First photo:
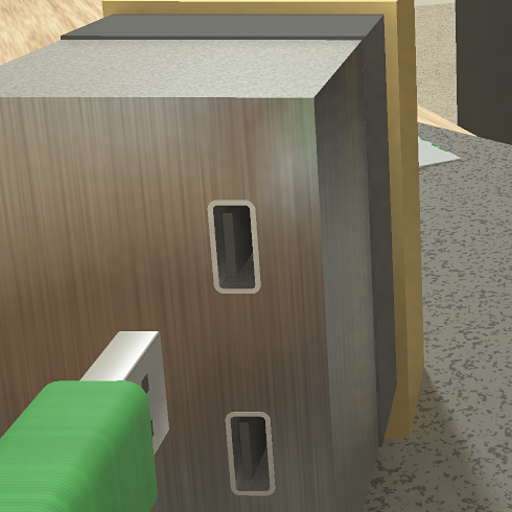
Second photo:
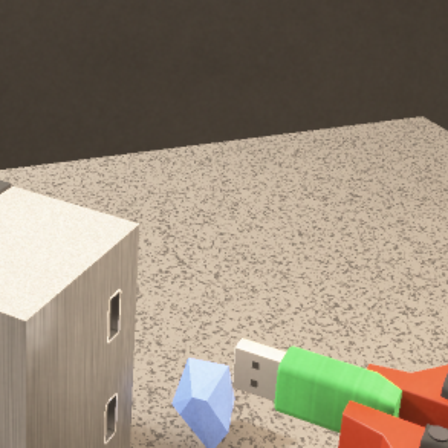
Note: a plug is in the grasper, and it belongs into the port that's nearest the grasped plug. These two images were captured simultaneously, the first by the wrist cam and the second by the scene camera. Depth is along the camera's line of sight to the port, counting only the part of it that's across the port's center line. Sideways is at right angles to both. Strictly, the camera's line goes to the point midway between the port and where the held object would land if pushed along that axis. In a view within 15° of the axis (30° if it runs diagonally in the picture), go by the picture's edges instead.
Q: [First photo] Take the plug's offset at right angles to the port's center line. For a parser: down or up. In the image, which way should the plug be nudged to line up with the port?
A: up

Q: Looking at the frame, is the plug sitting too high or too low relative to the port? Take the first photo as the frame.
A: Too low
